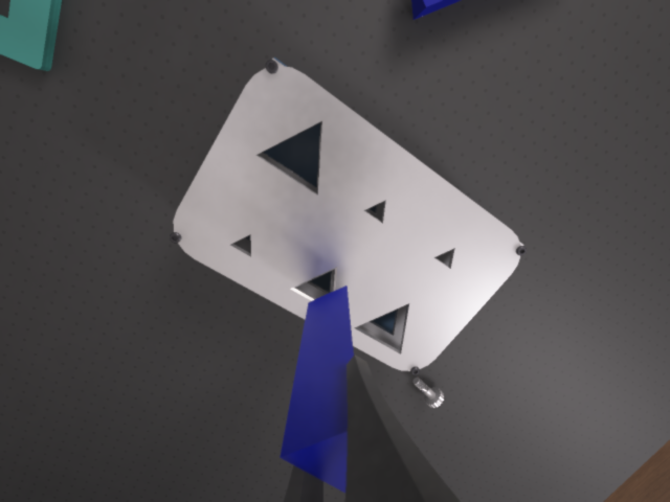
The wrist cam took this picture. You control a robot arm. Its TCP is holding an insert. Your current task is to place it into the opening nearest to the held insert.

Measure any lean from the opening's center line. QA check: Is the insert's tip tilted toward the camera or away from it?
The tip is tilted 5° away from the camera.
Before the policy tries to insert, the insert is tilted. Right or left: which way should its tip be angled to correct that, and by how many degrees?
Left, 3 degrees
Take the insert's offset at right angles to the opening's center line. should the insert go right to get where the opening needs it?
no
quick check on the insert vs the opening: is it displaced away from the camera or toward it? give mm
away from the camera, 3.5 mm
